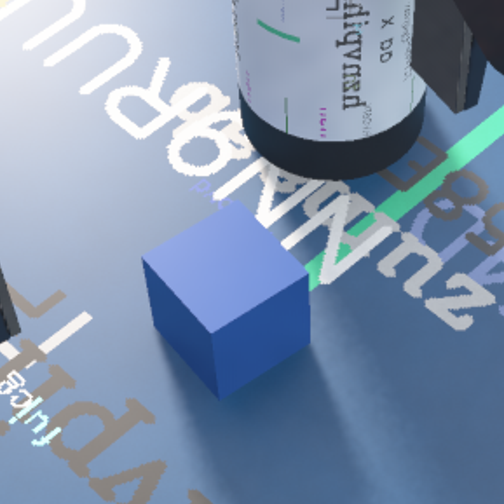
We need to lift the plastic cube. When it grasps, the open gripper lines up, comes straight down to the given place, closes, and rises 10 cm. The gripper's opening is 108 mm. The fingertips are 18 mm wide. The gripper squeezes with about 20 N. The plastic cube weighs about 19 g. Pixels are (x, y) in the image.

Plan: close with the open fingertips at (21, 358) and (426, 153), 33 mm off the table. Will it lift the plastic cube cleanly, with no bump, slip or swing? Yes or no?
No
